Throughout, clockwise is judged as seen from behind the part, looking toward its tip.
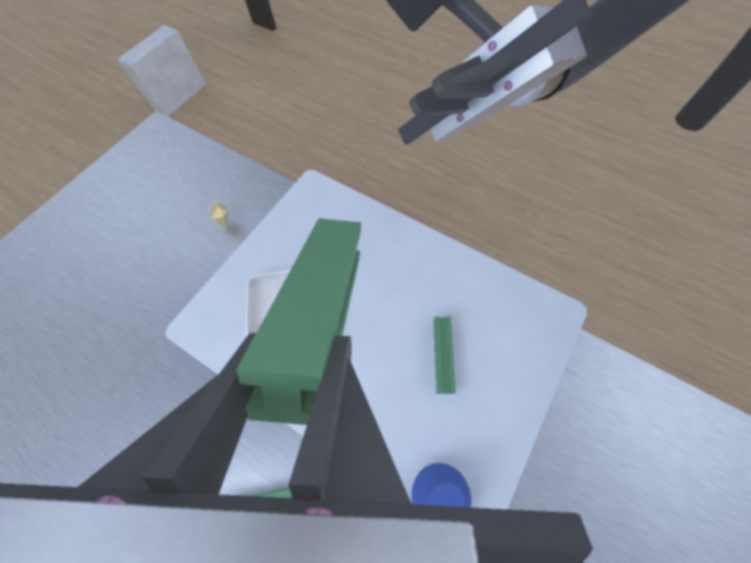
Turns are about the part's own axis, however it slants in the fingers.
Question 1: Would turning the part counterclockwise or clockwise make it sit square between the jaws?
counterclockwise
